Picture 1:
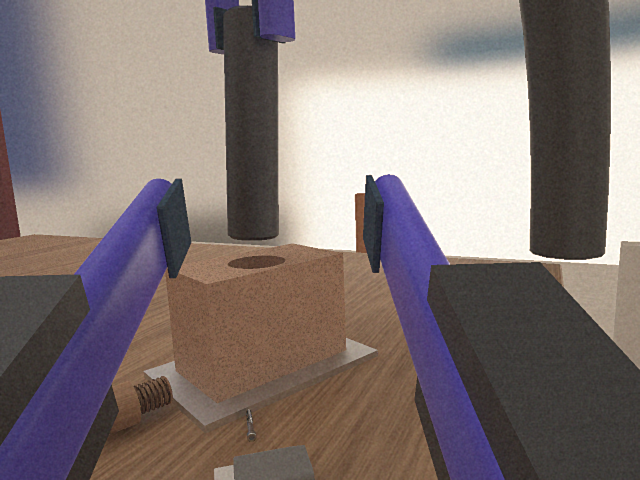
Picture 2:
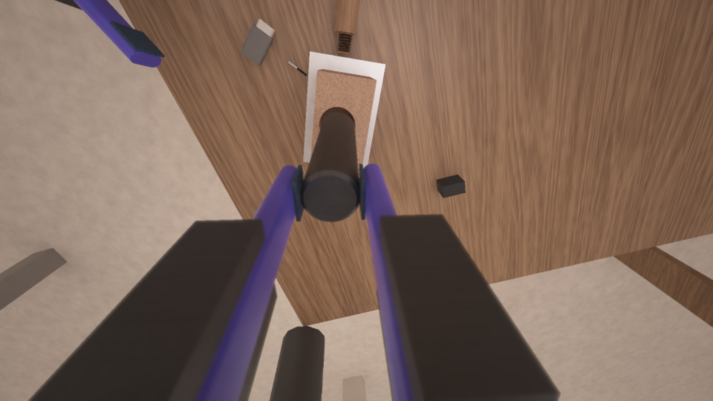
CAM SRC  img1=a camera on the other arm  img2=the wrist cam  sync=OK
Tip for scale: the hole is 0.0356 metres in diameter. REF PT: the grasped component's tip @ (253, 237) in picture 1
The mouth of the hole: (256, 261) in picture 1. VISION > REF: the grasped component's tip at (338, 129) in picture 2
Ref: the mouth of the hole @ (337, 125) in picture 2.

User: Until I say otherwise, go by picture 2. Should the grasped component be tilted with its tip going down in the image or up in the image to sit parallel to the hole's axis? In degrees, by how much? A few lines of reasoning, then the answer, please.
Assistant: Tip at (338, 129)
50 mm back along its center line: (336, 147)
If it were straight, that would be at (337, 143)
The difference has a component of 3.6 px down in the image
At about 1.29 px/mm, that's 3.6 / 1.29 = 2.8 mm
Its back end leans asin(2.8 / 50) = 3° that way, so its tip points up in the image
Answer: down, 3 deg
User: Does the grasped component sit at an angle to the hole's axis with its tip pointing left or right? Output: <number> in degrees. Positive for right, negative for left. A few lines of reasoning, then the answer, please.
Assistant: Tip at (338, 129)
50 mm back along its center line: (336, 147)
If it were straight, that would be at (337, 143)
The difference has a component of 1.2 px left
At about 1.32 px/mm, that's 1.2 / 1.32 = 0.9 mm
Its back end leans asin(0.9 / 50) = 1° that way, so its tip points right
Answer: +1
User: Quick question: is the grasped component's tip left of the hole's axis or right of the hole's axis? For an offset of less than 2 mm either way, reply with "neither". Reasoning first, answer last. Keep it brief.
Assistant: Tip at (338, 129), hole at (337, 125)
Gap along the axis ≈ 15.3 mm
Pushed straight in, it lands at (338, 125)
Its miss has a component of 1.2 px right
Scale that way ≈ 1.02 px/mm
Offset = 1.2 / 1.02 = 1.2 mm
Answer: neither
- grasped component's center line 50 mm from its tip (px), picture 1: (252, 154)
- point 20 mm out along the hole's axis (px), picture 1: (254, 229)
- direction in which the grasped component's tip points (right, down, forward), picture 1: [-0.01, 0.99, 0.15]
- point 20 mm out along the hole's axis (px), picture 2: (336, 130)
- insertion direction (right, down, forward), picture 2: [-0.05, -0.46, 0.89]
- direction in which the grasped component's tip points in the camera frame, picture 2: [-0.03, -0.51, 0.86]
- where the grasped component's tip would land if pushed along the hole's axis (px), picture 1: (255, 261)
